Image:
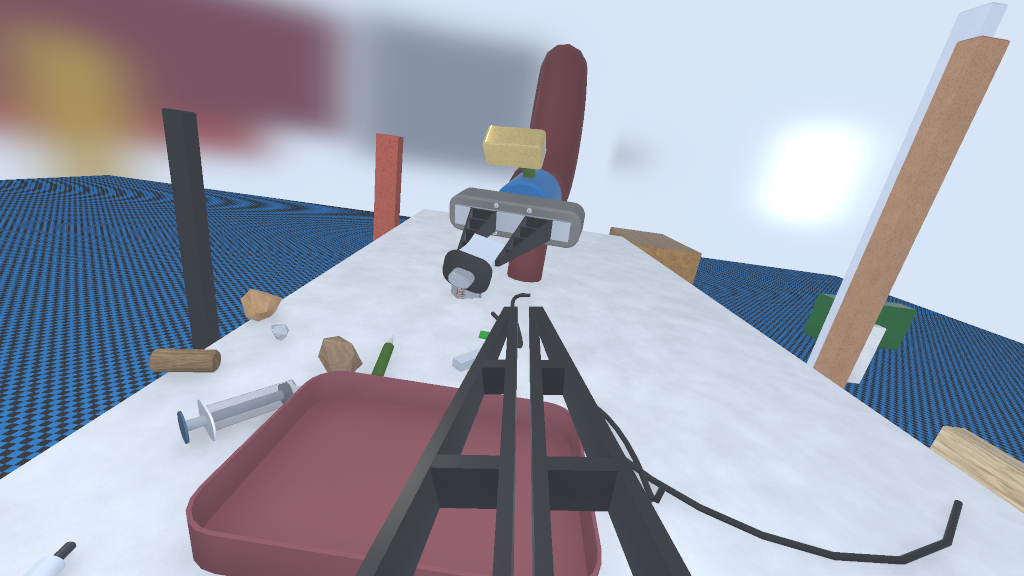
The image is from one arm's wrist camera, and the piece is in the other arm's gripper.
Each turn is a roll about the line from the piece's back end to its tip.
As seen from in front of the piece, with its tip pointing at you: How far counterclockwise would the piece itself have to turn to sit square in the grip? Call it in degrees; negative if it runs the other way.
11.2
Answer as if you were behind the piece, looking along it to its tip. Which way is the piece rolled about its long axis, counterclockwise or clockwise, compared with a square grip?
Counterclockwise
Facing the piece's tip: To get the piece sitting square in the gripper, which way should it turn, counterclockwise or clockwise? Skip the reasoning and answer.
Counterclockwise
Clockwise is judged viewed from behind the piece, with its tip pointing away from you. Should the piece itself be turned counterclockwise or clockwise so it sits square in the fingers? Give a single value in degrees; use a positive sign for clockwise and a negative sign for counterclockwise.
11.2
